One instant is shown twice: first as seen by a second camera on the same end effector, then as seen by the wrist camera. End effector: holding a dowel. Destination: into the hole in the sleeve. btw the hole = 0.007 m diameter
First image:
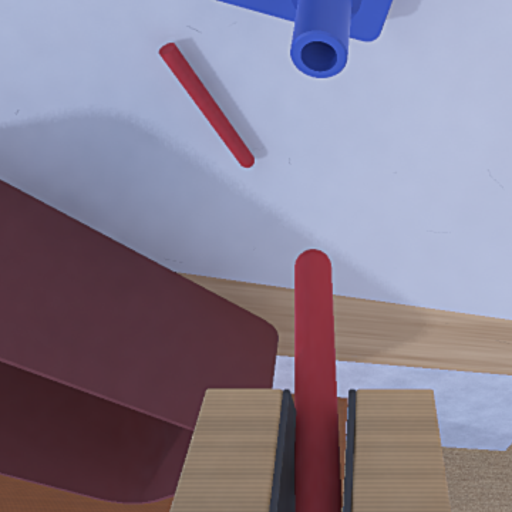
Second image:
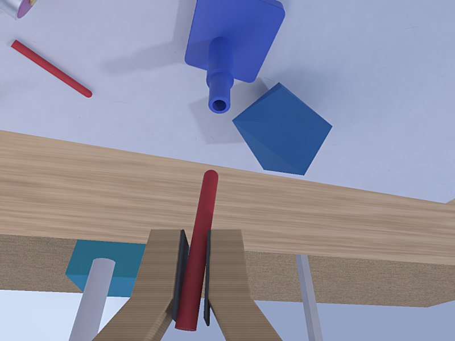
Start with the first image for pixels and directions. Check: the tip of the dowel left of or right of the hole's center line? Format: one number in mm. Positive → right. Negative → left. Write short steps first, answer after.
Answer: Tip at x=312, y=252, hole at x=318, y=56
Gap along the axis ≈ 43.7 mm
Pushed straight in, it lands at x=330, y=72
Its miss has a component of 13.2 px right
Scale that way ≈ 5.25 px/mm
Offset = 13.2 / 5.25 = 2.5 mm
Answer: 2.5
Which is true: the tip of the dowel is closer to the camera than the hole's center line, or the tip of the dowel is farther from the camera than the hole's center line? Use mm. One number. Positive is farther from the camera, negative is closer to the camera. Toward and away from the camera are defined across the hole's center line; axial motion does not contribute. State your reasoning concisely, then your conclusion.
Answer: The first image: tip at x=312, y=252, hole at x=318, y=56
The second image: tip at x=212, y=171, hole at x=219, y=105
Let g be the gap along the axis, d the offset away from the first image's camera, and s the offset to the right in the first image
s ≈ 2.5 mm
In the first image it looks 29.1 mm out along the axis: 0.6 g + 0.8 d - 0.01 s = 29.1
In the second image it looks 24.3 mm out along the axis: 0.62 g - 0.78 d - 0.1 s = 24.3
Solving: g = 43.9 mm, d = 3.5 mm
Answer: 3.5
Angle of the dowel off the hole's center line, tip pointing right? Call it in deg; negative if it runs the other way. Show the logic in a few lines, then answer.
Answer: Tip at x=312, y=252
30 mm back along its center line: x=317, y=442
If it were straight, that would be at x=294, y=442
The difference has a component of 22.8 px right
At about 7.92 px/mm, that's 22.8 / 7.92 = 2.9 mm
Its rear end leans asin(2.9 / 30) = 6° that way, so its tip points left
Answer: -6
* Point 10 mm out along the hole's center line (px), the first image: x=314, y=90
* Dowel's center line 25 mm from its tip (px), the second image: x=201, y=232
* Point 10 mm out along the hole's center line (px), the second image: x=218, y=119
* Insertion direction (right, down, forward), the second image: [0.00, -0.79, 0.61]
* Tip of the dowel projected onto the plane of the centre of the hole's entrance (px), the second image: x=215, y=99
